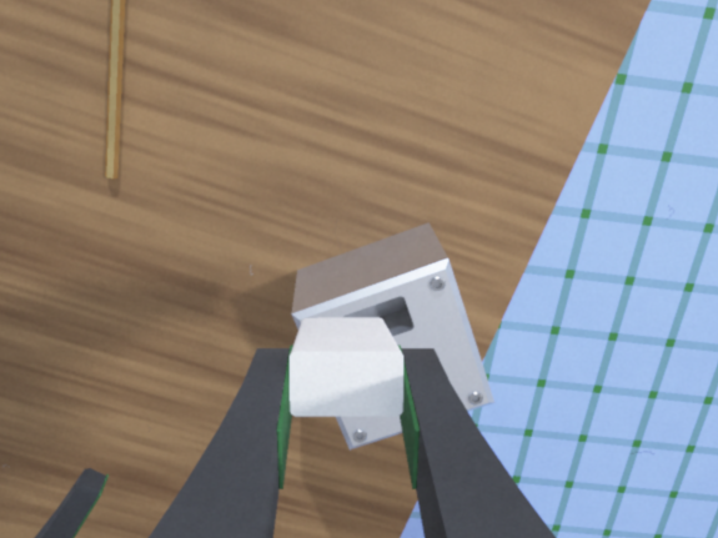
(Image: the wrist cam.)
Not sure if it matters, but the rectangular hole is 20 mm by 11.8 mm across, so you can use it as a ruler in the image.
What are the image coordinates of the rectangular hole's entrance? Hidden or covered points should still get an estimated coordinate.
[378, 322]
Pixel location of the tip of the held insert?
[342, 341]
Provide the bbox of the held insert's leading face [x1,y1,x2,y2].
[301, 317, 383, 365]
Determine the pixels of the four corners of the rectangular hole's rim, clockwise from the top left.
[340, 316], [403, 294], [415, 328], [354, 349]
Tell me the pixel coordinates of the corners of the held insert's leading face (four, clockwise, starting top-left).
[301, 318], [383, 317], [383, 365], [301, 365]
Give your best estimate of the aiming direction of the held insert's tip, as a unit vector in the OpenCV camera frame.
[0.00, -0.14, 0.99]
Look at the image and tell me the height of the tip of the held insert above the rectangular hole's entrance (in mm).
43.1 mm
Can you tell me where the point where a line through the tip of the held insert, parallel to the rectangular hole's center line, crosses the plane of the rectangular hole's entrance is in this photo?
[340, 283]
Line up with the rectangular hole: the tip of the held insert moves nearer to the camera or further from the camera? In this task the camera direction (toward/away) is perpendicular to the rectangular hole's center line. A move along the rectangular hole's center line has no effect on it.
further
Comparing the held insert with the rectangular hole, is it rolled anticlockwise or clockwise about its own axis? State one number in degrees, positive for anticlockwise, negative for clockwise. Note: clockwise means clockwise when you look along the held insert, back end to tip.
-20
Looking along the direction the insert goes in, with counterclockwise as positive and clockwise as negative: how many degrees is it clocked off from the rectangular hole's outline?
-20°
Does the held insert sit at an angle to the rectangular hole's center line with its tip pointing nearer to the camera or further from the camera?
further
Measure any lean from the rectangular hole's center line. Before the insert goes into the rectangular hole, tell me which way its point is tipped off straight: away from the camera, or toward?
Away
